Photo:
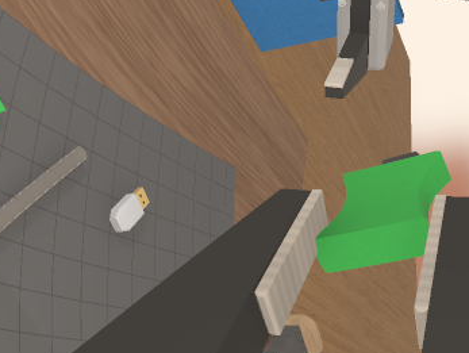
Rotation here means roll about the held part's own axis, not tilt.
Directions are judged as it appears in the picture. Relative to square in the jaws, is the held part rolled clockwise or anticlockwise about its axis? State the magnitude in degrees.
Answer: Anticlockwise, 17°
